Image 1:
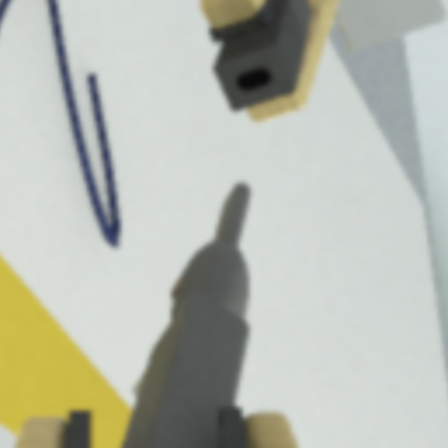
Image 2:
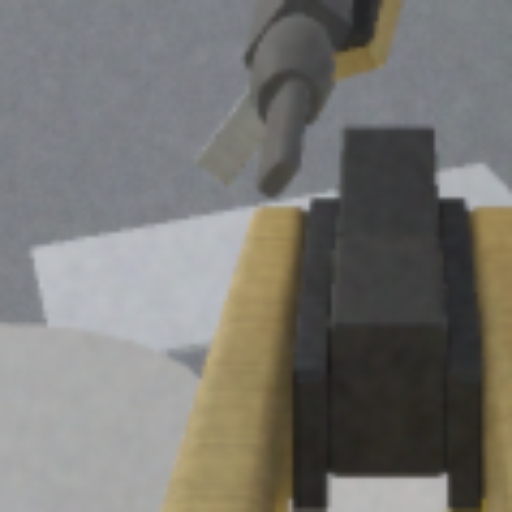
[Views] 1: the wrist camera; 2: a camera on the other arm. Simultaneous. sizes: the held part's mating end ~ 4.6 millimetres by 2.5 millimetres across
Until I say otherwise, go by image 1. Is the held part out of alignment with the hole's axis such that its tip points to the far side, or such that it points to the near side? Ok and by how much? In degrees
0°
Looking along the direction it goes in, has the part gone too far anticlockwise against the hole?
Yes
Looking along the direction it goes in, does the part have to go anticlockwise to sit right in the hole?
No
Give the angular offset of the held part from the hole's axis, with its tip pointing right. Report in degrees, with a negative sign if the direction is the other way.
0
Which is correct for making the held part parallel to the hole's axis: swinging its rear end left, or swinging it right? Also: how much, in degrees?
0°
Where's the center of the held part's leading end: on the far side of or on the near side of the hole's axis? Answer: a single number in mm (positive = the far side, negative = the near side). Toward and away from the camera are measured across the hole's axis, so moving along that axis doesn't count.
9.9
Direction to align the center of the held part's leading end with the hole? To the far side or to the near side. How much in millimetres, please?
Near side, 9.9 mm
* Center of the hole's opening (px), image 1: (253, 79)
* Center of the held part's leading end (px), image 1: (238, 193)
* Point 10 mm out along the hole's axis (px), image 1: (243, 115)
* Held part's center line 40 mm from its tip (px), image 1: (181, 414)
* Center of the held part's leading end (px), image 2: (277, 179)
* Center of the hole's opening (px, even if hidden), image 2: (388, 186)
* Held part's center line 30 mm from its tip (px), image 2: (297, 40)
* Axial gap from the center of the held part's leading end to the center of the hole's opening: 10.6 mm
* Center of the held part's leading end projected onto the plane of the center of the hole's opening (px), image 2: (267, 245)
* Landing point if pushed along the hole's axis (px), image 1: (249, 151)
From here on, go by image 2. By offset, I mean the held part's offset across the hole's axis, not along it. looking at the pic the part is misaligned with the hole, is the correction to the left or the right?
to the right
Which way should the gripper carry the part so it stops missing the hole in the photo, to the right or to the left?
It should carry it to the right.
